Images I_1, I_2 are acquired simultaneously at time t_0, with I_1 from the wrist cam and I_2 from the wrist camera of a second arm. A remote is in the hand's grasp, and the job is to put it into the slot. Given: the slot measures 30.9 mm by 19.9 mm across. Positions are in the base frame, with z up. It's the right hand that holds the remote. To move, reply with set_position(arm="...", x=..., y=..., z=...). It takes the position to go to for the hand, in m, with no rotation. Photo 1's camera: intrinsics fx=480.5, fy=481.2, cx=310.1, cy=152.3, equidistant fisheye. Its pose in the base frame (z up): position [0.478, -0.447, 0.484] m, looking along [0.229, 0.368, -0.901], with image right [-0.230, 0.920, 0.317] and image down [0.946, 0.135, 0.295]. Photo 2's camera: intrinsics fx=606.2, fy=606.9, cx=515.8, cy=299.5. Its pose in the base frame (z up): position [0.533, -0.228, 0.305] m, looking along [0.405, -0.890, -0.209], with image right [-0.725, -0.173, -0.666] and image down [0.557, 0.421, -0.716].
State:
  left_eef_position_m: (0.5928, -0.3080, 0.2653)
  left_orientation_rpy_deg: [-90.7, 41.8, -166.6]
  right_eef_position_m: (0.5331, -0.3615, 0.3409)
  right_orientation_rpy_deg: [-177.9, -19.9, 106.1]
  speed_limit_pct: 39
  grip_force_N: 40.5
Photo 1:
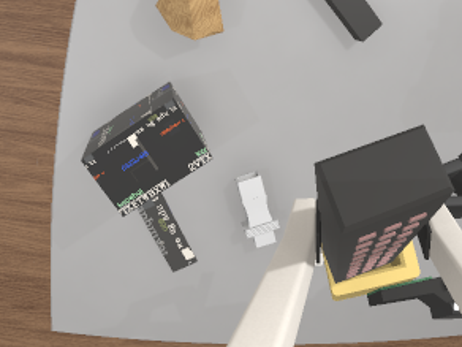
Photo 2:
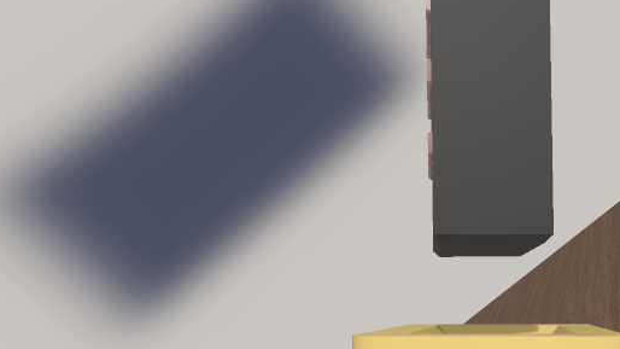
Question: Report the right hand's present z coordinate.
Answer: 0.3409 m
